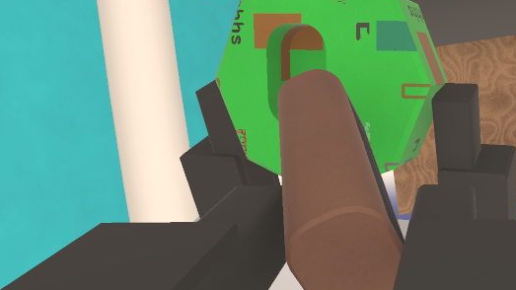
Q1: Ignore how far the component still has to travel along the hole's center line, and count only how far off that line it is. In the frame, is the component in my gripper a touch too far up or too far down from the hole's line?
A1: down
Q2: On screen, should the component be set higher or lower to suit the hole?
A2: higher
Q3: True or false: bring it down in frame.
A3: False
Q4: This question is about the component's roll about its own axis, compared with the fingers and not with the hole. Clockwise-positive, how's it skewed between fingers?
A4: -18°
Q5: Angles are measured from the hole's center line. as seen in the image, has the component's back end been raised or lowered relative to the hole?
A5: it's been lowered.
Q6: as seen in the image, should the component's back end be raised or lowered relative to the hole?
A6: it should be raised.
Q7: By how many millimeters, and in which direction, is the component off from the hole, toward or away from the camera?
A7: 11.0 mm toward the camera
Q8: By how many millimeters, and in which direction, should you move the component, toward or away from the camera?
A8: 11.0 mm away from the camera
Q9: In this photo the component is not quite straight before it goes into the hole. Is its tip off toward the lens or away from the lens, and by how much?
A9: Away from the lens, 29°
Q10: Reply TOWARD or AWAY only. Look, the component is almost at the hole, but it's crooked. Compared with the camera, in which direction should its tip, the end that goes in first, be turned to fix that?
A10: TOWARD
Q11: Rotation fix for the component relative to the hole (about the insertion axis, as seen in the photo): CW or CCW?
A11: CW
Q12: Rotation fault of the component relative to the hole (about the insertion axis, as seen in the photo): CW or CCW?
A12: CCW
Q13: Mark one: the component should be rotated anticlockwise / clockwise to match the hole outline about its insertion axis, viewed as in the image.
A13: clockwise
